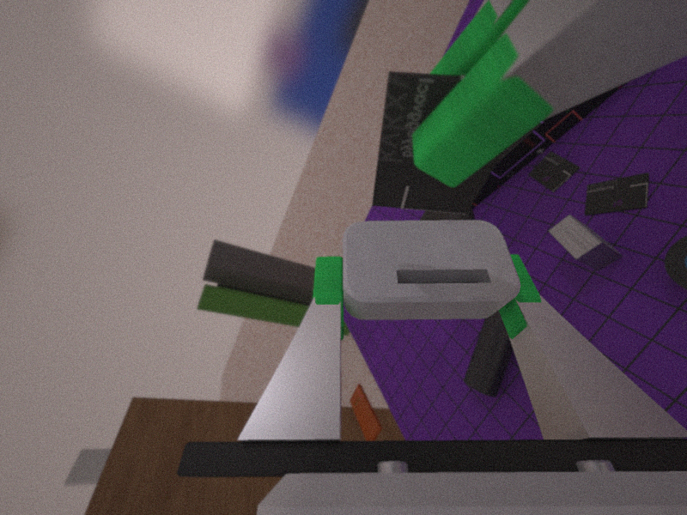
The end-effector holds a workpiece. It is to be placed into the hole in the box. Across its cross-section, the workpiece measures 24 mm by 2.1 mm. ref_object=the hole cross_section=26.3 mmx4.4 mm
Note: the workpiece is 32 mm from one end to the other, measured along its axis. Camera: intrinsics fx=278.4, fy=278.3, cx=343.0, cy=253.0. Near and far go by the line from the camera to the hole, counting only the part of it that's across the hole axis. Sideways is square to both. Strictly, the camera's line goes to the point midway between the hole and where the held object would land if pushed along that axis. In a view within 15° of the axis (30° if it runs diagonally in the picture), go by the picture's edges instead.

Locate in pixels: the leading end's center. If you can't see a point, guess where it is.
(418, 207)

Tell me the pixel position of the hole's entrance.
(443, 276)

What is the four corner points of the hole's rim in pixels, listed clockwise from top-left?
(396, 270), (487, 269), (491, 282), (397, 283)

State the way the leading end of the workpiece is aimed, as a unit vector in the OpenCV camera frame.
[0.00, 0.51, 0.86]

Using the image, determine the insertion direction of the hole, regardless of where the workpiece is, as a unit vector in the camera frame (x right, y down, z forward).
[0.01, 0.53, 0.85]

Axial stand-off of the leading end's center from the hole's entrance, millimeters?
16.0 mm

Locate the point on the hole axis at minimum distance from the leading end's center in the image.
(462, 245)

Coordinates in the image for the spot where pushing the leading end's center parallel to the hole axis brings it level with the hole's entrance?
(406, 241)

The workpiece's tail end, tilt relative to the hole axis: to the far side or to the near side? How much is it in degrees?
near side, 0.9°

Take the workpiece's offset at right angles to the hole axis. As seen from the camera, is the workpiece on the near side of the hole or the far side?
far

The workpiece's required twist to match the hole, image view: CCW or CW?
CCW

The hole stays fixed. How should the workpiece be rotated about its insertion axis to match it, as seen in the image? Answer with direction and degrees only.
counterclockwise 7.2 degrees

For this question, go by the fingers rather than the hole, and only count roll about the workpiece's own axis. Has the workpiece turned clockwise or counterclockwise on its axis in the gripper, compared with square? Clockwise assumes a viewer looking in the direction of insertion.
clockwise
